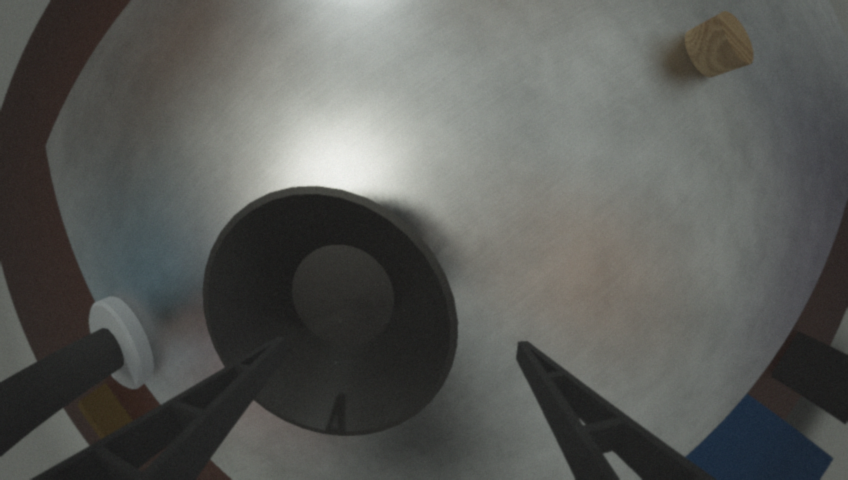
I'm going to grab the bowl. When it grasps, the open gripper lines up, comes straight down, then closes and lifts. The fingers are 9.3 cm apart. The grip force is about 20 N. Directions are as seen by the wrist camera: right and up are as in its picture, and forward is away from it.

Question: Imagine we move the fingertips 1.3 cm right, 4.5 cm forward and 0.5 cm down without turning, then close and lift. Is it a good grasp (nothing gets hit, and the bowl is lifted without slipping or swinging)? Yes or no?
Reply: No

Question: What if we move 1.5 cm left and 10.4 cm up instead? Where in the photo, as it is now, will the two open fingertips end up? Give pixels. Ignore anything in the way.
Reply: (262, 100) and (478, 88)

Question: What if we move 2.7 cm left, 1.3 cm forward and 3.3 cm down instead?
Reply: (257, 394) and (446, 410)
